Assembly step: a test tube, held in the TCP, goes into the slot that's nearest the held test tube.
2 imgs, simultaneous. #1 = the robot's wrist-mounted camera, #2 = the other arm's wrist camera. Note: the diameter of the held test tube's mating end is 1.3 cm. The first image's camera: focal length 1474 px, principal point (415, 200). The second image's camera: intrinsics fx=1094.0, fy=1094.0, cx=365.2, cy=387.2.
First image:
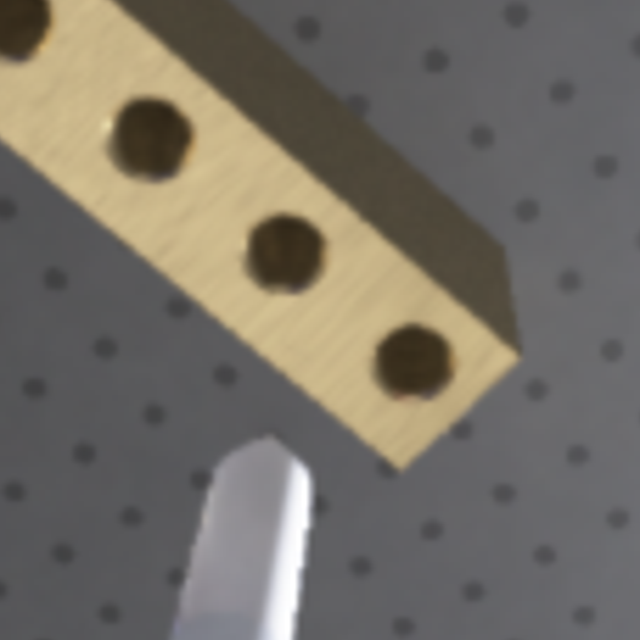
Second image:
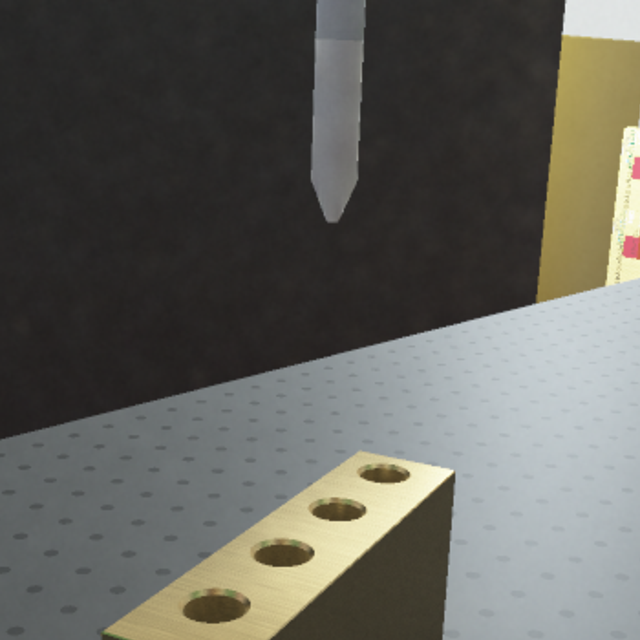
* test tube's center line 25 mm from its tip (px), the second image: (335, 131)
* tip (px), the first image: (269, 446)
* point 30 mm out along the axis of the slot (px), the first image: (269, 313)
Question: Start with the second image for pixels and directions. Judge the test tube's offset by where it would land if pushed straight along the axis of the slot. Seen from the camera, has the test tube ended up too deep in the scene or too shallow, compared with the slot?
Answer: Too deep
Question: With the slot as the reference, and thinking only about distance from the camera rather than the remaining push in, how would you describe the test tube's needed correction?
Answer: Closer to the camera
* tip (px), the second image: (332, 221)
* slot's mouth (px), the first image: (284, 254)
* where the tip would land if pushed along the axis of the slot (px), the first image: (310, 236)
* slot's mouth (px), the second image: (337, 509)
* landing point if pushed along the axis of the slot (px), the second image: (320, 503)
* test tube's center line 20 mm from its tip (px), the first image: (254, 521)
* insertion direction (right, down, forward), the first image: [0.00, -0.32, 0.95]
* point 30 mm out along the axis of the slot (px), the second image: (341, 416)
